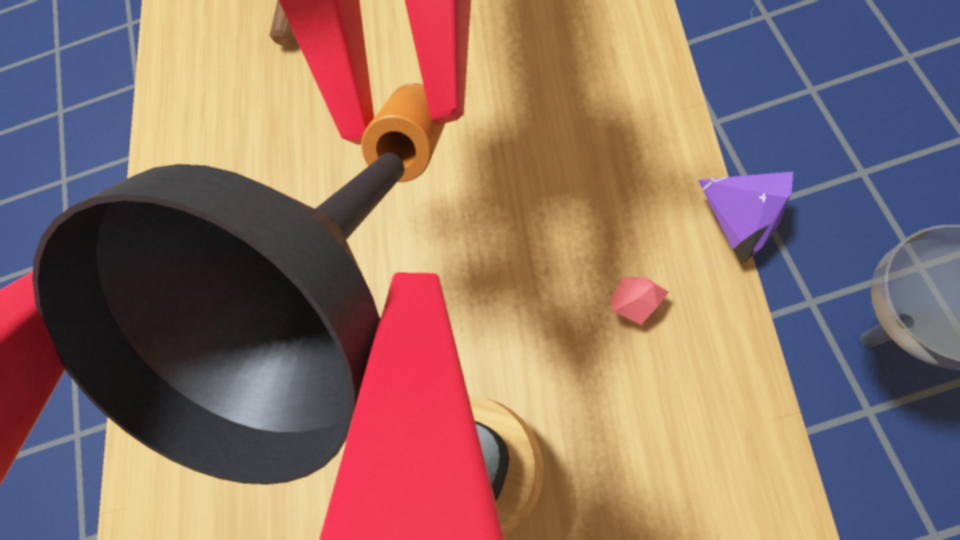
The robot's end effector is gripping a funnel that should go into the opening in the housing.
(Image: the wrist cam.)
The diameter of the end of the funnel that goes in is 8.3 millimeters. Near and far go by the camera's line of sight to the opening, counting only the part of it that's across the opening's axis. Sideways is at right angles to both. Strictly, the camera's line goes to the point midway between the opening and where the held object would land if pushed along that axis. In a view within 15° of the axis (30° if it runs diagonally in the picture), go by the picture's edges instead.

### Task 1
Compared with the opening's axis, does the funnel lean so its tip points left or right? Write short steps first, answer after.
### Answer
Tip at (391, 167)
50 mm back along its center line: (278, 274)
If it were straight, that would be at (325, 286)
The difference has a component of 47.7 px left
At about 6.44 px/mm, that's 47.7 / 6.44 = 7.4 mm
Its rear end leans asin(7.4 / 50) = 9° that way, so its tip points right
Answer: right

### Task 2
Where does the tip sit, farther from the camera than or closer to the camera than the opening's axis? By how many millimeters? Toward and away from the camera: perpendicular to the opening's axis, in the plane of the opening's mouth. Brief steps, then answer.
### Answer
Tip at (391, 167), opening at (395, 150)
Gap along the axis ≈ 5.7 mm
Pushed straight in, it lands at (396, 157)
Its miss has a component of 6.3 px farther from the camera
Scale that way ≈ 3.88 px/mm
Offset = 6.3 / 3.88 = 1.6 mm
Answer: 1.6 mm farther

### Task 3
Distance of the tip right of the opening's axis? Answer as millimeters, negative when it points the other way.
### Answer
0.9
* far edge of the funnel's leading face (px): (385, 178)
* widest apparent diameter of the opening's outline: 41 px
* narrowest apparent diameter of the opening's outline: 37 px
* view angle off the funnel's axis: 30°
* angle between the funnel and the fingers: 15°
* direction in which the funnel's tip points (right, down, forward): [0.24, -0.49, 0.84]
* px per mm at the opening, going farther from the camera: 3.9
